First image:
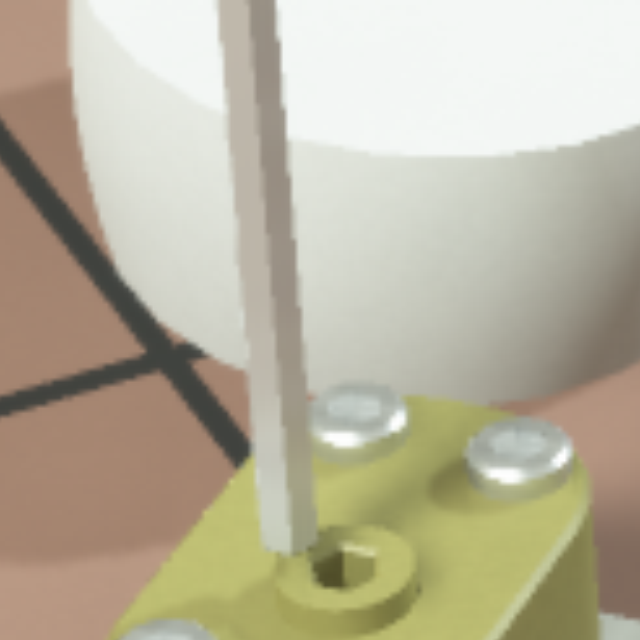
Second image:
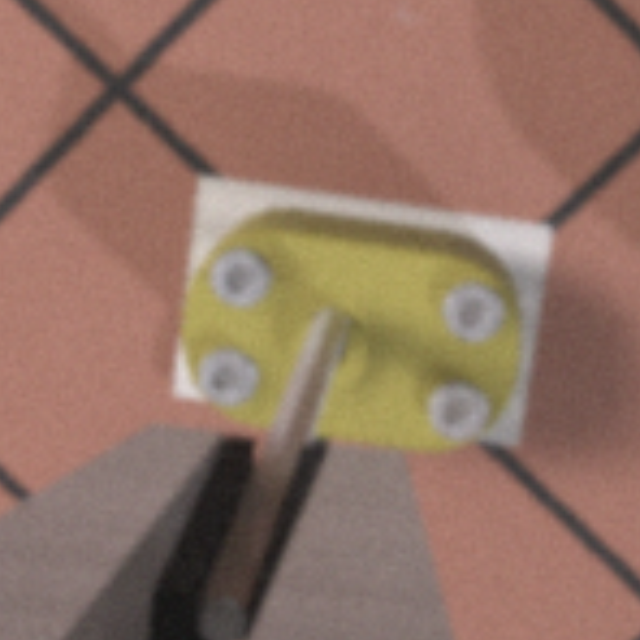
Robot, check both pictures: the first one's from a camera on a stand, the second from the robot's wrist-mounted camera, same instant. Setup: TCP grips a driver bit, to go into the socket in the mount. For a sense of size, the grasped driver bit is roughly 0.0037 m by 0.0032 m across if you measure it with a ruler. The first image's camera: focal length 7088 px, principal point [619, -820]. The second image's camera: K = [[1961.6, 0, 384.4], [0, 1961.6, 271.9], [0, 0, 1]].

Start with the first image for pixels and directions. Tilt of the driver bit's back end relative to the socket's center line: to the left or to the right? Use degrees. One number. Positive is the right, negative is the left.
+1
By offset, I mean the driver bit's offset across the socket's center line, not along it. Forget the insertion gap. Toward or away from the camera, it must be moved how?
Toward the camera
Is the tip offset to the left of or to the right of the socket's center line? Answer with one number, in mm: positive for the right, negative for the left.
-2.9
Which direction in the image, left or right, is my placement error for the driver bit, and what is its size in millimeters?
Left, 2.9 mm
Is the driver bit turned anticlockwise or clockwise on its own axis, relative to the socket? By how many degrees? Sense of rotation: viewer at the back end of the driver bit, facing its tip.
Unclear from this view: somewhere between 14° clockwise and 15° anticlockwise. A closer look or another angle would help.
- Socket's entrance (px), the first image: [344, 566]
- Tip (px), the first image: [289, 539]
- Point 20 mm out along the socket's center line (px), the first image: [317, 270]
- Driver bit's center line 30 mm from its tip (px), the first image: [253, 89]
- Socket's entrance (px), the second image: [328, 352]
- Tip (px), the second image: [331, 323]
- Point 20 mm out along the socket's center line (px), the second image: [311, 401]
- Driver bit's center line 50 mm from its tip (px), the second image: [279, 468]
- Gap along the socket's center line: 1.1 mm
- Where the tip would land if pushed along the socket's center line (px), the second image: [332, 321]
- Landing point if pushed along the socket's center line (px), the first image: [291, 555]
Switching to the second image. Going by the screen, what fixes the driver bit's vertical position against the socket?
Bring it lower
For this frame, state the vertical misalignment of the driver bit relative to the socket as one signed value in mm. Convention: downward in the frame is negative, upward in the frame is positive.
+3.3 mm
